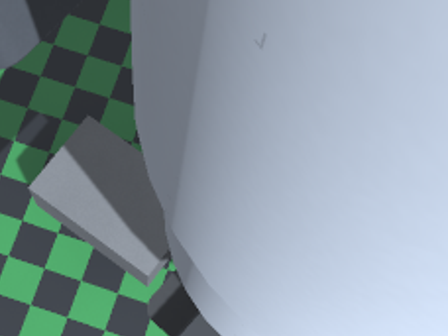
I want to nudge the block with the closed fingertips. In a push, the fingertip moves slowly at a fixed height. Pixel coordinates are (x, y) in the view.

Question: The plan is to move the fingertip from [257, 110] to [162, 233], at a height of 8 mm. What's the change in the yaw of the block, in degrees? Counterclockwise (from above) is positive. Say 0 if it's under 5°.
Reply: -38
